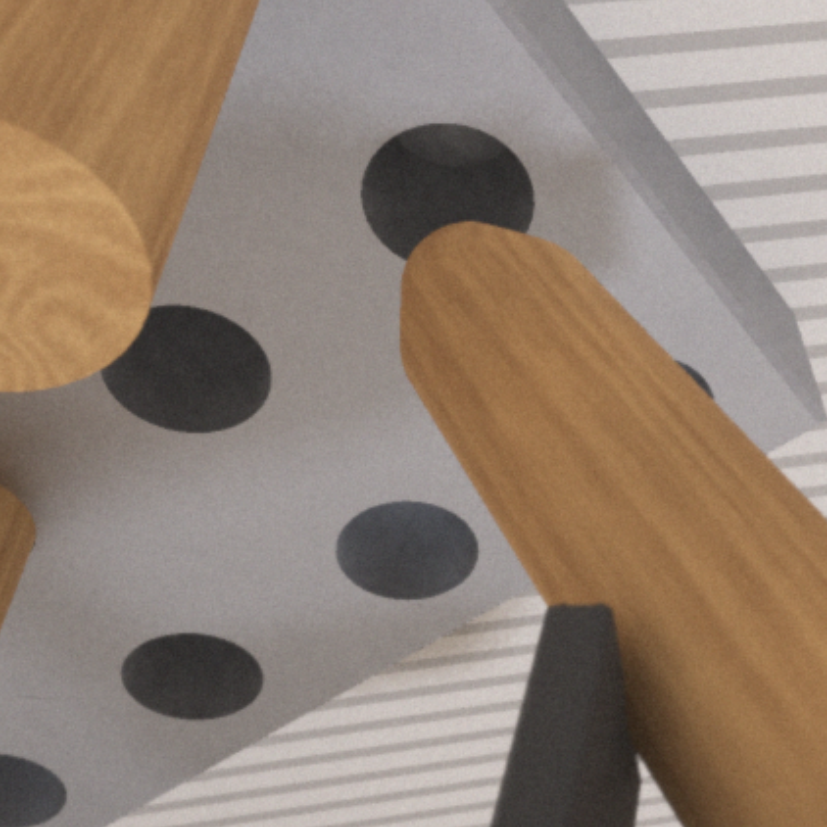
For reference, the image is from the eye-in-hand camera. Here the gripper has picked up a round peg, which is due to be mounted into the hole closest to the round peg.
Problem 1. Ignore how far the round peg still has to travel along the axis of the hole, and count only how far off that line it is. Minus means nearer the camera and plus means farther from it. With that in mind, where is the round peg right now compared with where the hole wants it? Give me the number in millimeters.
-6 mm
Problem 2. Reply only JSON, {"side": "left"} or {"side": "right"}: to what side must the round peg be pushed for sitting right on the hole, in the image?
{"side": "left"}
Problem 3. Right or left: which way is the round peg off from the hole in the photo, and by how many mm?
Right, 2 mm
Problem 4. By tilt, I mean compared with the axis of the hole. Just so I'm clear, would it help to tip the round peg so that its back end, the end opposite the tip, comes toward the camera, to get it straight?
No
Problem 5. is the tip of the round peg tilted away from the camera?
yes
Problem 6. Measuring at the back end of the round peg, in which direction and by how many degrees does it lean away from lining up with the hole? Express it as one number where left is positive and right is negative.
-18°
